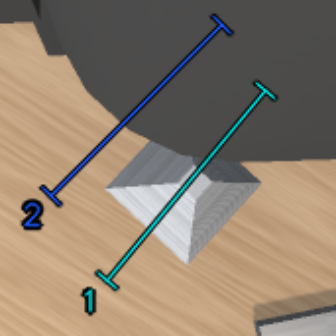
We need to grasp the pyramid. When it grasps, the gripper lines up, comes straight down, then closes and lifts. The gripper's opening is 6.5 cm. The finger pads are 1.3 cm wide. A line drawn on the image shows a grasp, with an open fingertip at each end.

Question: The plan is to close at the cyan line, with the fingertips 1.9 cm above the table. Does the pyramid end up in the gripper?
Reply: Yes.
